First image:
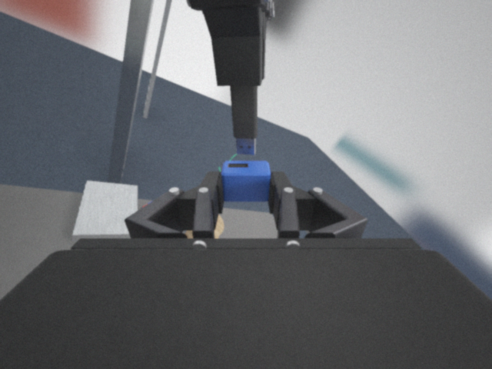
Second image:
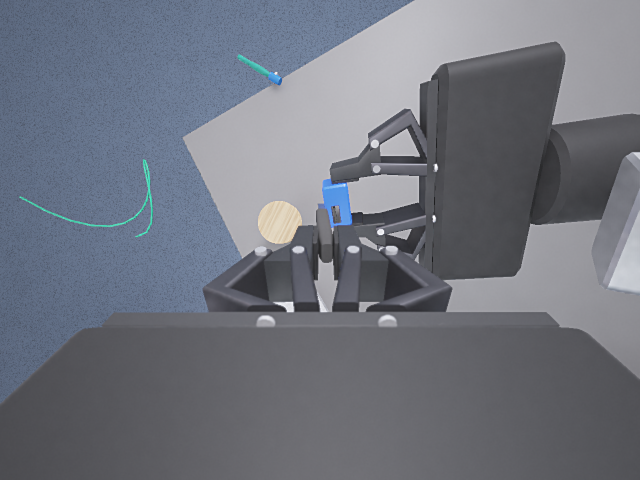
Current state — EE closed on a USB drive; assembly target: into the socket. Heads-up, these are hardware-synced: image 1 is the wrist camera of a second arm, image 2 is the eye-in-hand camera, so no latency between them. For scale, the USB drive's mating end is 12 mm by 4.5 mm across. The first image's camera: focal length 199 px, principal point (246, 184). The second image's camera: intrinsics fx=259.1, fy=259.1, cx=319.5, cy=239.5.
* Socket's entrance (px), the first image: (238, 165)
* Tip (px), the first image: (246, 153)
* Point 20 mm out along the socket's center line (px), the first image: (237, 135)
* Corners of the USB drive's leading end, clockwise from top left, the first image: (237, 150), (255, 151), (254, 155), (236, 154)
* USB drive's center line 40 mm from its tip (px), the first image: (243, 87)
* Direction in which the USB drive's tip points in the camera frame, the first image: [0.03, 0.78, 0.63]
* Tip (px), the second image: (321, 211)
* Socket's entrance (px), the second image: (336, 214)
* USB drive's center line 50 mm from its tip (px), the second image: (326, 249)
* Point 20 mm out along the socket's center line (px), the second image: (337, 226)
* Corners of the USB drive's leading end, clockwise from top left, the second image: (317, 203), (324, 203), (324, 220), (317, 220)
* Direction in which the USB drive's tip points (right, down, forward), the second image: [-0.05, -0.47, 0.88]
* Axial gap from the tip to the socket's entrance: 4.0 mm
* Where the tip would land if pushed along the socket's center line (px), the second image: (321, 209)
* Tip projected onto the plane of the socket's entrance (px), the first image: (246, 158)
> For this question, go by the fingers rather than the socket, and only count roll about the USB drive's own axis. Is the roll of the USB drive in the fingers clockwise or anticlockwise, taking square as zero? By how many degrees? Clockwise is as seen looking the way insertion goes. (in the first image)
0 deg
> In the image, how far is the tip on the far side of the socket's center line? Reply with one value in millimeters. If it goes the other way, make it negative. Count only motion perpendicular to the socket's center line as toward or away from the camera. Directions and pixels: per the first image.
9.5
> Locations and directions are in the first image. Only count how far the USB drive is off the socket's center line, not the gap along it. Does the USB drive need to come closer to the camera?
Yes.
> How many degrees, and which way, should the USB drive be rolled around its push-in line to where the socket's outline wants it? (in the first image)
8° counterclockwise.
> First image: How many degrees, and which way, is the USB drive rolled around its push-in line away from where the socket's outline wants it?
8° clockwise.
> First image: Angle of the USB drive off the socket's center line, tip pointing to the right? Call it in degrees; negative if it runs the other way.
2
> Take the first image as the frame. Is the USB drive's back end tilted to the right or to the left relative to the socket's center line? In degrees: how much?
Left, 2 deg
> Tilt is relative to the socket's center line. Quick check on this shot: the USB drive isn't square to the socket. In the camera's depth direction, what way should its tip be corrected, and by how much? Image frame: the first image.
Toward the camera, 4°
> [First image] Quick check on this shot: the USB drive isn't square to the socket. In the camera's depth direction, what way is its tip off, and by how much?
Away from the camera, 4°
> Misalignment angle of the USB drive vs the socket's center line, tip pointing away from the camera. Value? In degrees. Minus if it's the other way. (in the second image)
-1
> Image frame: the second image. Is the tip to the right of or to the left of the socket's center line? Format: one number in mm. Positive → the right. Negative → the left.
-10.2
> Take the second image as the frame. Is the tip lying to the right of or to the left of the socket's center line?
Left
